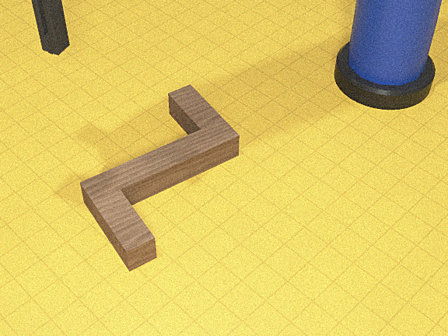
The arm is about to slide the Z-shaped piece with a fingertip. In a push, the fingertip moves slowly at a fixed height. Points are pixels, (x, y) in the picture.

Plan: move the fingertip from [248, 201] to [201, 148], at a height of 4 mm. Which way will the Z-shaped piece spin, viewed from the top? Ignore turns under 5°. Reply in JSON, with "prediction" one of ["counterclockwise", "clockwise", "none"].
{"prediction": "counterclockwise"}
